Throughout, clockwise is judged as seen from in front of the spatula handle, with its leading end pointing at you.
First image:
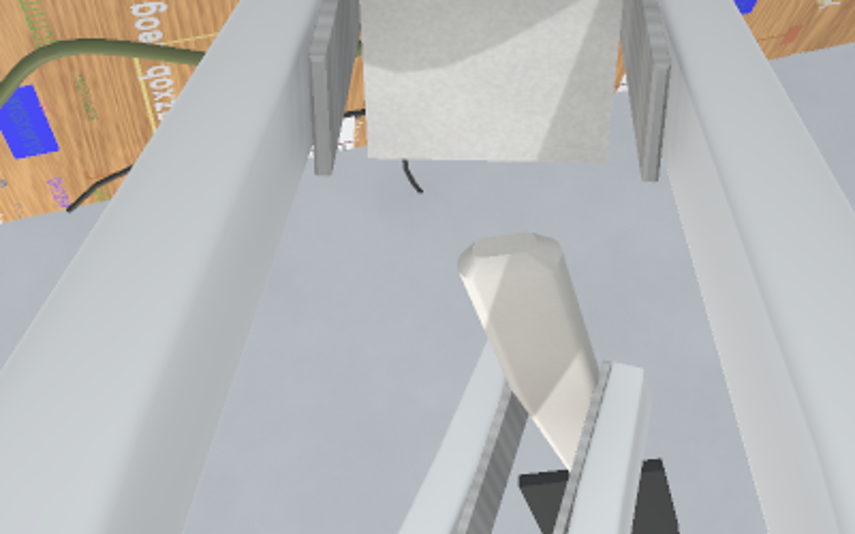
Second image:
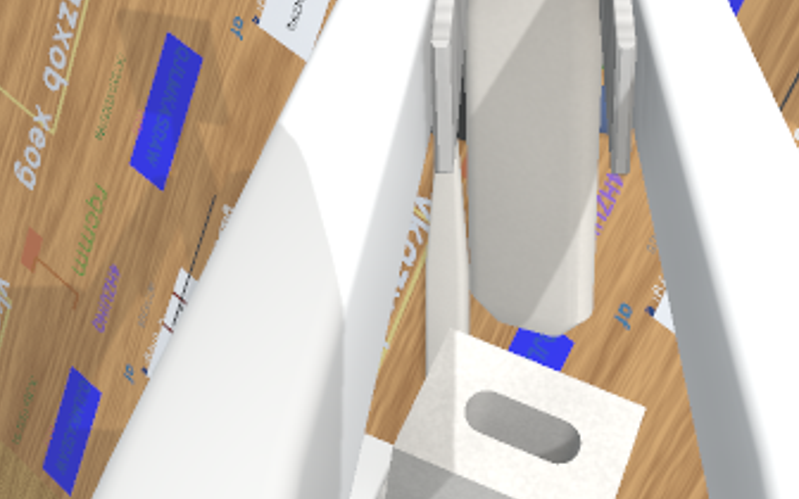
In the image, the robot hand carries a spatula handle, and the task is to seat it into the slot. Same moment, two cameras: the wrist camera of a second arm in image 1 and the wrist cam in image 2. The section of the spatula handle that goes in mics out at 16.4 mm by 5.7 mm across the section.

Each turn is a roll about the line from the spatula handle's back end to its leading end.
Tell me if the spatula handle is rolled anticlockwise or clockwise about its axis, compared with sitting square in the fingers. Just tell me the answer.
Anticlockwise
